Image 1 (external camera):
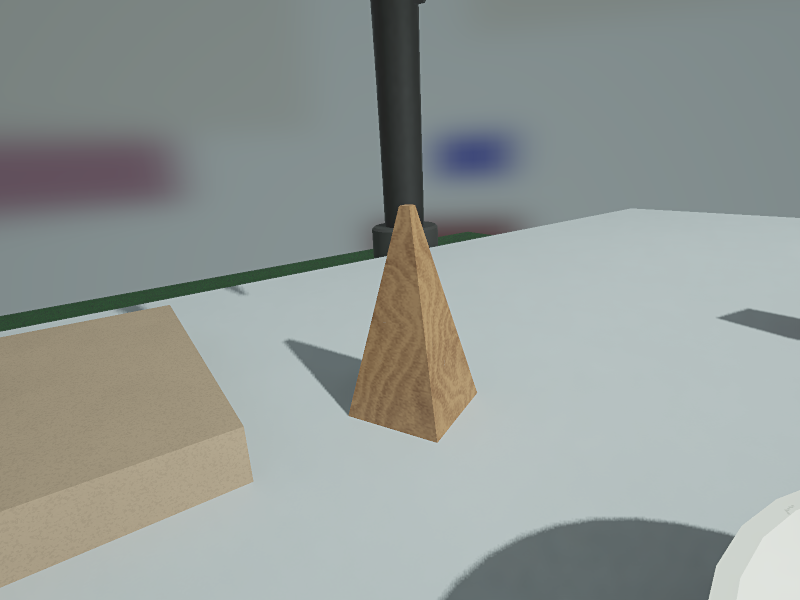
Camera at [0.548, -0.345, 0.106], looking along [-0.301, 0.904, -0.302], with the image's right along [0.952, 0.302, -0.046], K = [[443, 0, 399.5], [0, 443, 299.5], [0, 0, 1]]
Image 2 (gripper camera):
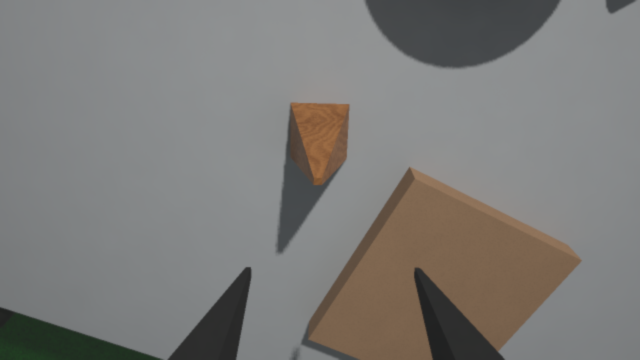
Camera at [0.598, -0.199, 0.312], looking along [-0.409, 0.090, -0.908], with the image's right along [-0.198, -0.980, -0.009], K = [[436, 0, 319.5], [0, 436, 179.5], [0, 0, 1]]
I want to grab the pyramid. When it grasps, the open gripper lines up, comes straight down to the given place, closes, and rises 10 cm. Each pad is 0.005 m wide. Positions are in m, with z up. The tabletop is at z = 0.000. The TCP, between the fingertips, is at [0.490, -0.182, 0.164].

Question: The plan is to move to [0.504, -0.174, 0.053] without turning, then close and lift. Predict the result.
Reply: It's held firmly, and lifts cleanly.

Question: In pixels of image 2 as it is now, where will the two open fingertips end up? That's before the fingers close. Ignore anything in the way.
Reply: [260, 147] and [366, 147]

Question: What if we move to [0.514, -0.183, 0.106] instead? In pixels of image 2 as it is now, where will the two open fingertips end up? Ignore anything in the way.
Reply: [258, 162] and [389, 162]

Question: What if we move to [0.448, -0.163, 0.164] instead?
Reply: [236, 351] and [383, 352]
